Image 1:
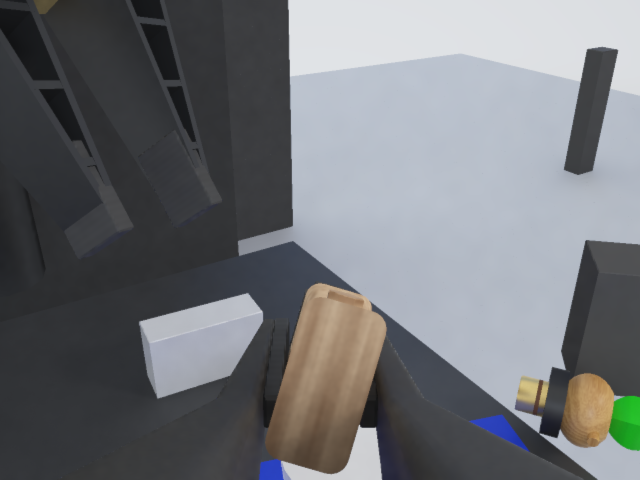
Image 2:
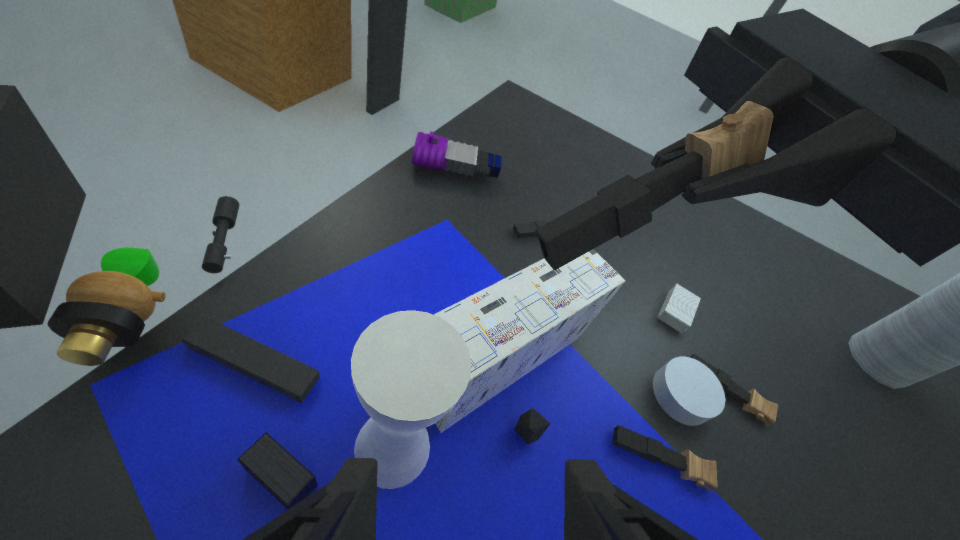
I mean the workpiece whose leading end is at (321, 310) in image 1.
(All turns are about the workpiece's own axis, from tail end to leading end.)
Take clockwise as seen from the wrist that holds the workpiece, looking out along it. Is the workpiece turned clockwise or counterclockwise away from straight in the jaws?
Clockwise
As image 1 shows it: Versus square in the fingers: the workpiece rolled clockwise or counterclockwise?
Clockwise
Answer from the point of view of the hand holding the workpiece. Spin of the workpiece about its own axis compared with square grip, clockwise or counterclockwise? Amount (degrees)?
16° clockwise
